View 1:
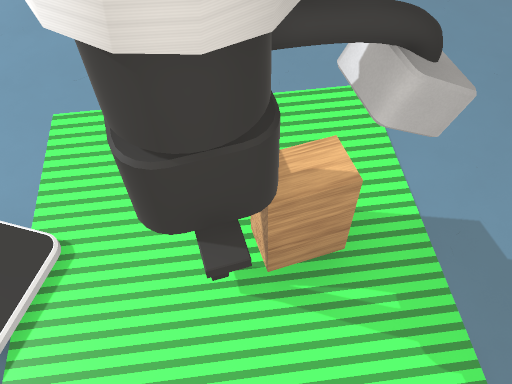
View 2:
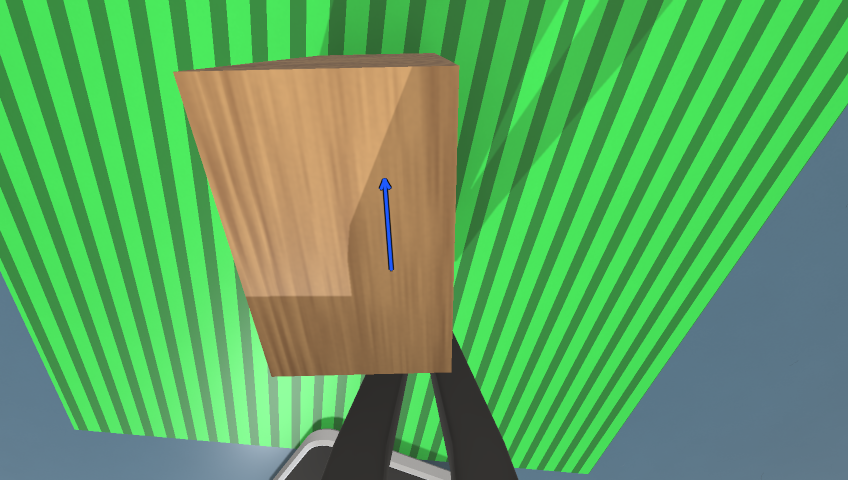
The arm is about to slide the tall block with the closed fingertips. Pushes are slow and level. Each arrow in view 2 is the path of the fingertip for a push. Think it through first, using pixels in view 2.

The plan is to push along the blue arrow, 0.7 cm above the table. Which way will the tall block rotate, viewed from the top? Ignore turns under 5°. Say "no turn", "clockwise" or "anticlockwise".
Center of mass: (370, 179)
Path: (391, 269) to (384, 180)
The line of the push goes through the center of mass.
That leaves almost no lever to turn it.
Answer: no turn
